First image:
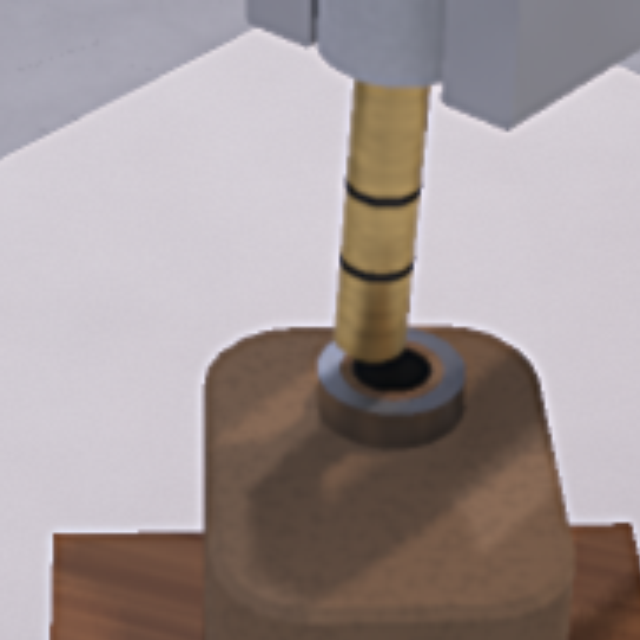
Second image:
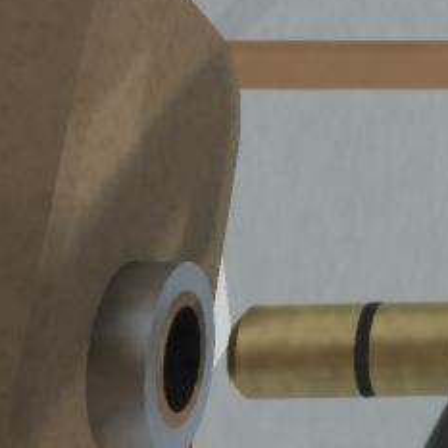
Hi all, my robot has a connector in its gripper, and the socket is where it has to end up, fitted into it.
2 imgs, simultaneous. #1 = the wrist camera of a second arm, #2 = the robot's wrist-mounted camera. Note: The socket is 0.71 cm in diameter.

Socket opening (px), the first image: (391, 369)
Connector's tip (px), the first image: (369, 347)
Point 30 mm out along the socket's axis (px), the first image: (405, 71)
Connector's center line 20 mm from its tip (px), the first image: (386, 151)
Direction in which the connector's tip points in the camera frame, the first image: [-0.05, 0.83, 0.56]
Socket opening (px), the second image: (181, 358)
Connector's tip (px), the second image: (238, 352)
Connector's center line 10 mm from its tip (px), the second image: (381, 349)
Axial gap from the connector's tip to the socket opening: 3.0 mm
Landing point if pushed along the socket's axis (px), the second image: (194, 352)
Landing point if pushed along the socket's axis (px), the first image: (367, 375)
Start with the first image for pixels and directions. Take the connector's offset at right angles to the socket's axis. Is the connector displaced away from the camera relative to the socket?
No
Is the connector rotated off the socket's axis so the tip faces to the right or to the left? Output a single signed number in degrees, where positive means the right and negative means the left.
-2
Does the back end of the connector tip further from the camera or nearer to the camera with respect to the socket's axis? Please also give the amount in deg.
0 deg
